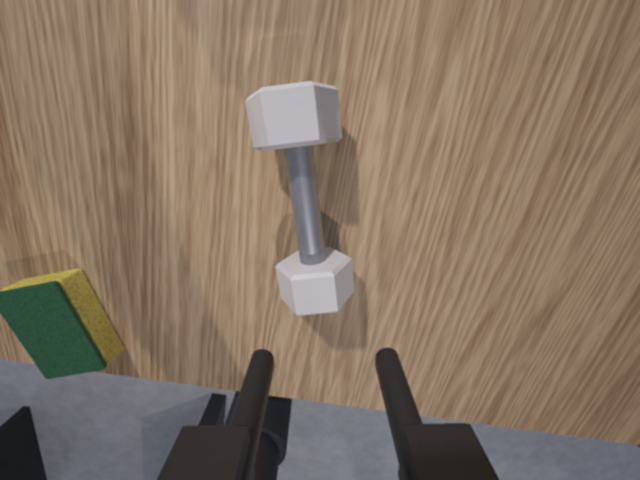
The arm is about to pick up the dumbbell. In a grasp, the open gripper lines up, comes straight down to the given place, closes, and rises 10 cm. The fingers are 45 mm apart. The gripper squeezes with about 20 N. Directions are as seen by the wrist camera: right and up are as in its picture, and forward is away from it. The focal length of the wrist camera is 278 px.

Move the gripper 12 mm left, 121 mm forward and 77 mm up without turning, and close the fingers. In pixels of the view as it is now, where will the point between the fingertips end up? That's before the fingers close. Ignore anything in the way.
[309, 213]

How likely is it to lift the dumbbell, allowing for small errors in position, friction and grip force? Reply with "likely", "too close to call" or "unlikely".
too close to call
